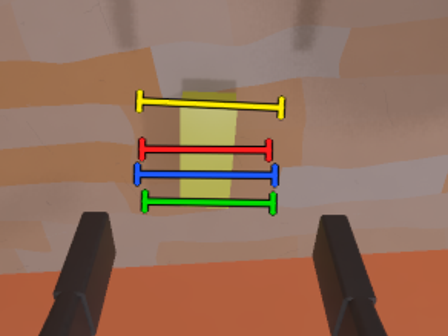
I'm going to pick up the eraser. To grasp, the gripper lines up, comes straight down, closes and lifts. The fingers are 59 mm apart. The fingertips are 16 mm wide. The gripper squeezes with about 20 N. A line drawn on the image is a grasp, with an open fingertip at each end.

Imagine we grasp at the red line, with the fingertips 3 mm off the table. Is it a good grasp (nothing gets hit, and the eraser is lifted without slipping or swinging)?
Yes
